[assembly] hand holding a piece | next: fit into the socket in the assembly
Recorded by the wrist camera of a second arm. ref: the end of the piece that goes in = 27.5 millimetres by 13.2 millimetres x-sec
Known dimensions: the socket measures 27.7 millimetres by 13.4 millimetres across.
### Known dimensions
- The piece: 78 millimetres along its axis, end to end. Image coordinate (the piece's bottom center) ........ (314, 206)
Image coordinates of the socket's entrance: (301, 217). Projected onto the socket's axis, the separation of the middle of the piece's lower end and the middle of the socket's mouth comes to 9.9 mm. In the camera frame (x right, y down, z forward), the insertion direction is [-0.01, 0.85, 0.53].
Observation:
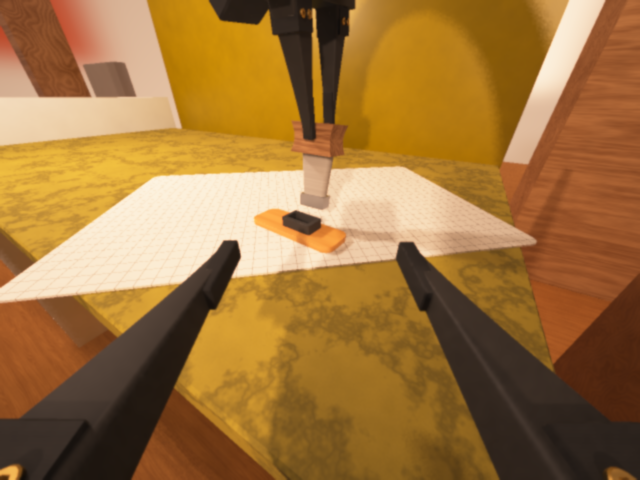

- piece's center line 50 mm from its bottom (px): (317, 155)
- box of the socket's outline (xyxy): [287, 211, 316, 223]
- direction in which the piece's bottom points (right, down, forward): [-0.08, 0.89, 0.44]
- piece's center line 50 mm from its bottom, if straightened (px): (314, 156)
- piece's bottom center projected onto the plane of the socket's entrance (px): (314, 214)
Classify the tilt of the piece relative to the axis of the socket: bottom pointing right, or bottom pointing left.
left
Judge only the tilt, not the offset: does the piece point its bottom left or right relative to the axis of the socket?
left
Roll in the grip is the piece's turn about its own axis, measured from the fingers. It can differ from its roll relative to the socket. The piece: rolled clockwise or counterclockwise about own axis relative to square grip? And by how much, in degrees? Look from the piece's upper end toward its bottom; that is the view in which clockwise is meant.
0°
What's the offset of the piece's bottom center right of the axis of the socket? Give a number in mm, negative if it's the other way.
13.6
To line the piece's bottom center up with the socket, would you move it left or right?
left
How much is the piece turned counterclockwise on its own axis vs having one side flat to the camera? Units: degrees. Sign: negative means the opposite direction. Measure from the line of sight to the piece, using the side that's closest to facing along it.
-30
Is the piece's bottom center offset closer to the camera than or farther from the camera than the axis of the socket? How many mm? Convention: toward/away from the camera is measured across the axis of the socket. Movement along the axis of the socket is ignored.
Can't tell exactly from this view: somewhere between 1.0 mm closer and 9.0 mm farther. I'd look again from closer, or from another side.
